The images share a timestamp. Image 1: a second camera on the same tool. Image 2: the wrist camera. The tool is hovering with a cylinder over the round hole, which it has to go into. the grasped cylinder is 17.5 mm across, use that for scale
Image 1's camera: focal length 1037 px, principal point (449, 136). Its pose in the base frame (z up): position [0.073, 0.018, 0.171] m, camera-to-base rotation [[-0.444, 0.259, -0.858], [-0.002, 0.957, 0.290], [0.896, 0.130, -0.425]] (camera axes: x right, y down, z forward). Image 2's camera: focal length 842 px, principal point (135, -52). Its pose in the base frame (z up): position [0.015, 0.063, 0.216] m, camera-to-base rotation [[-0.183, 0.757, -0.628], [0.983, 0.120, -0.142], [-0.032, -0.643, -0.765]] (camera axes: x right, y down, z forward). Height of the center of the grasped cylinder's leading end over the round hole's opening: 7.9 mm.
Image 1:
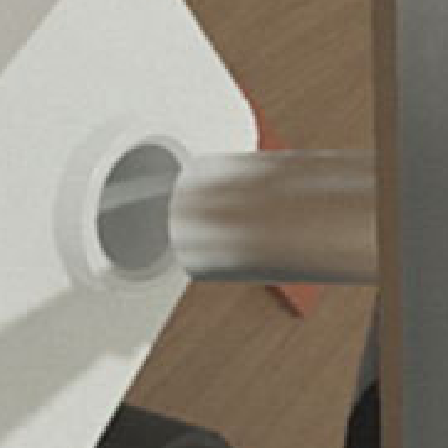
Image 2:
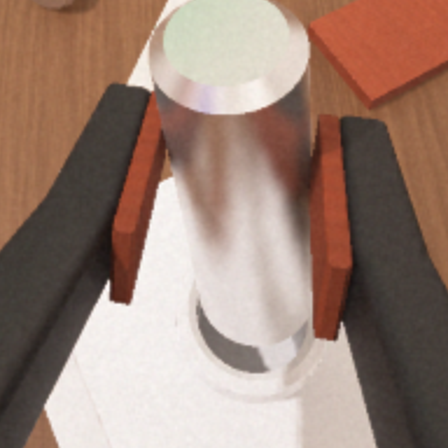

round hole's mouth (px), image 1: (151, 208)
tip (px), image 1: (196, 217)
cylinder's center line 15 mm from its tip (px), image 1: (292, 217)
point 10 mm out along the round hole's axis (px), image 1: (208, 220)
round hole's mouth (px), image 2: (252, 310)
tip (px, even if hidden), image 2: (256, 293)
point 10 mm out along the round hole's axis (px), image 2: (257, 289)
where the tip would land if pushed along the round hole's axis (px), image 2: (252, 309)
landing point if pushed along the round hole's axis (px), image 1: (151, 208)
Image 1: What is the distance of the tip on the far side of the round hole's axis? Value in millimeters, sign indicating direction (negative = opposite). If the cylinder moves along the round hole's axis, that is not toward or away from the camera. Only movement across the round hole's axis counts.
0.1
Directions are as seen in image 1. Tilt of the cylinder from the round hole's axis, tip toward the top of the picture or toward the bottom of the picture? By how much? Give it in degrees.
10.2° down
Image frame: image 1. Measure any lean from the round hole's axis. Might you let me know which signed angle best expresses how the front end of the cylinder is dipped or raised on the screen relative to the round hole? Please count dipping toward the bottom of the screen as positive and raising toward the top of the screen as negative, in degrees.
+10.2°
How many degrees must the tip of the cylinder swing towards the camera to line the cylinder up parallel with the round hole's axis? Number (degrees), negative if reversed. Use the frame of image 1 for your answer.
-2.0
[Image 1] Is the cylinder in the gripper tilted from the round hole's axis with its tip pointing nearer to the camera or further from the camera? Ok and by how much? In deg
2.0° nearer
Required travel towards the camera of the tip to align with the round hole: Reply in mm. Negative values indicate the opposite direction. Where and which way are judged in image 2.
0.1
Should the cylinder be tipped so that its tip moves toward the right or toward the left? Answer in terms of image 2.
Its tip should move toward the left.
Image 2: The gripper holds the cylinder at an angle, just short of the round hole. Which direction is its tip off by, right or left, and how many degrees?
Right, 9.0 degrees
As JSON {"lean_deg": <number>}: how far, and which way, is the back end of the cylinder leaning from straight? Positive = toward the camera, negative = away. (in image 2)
{"lean_deg": -5.2}
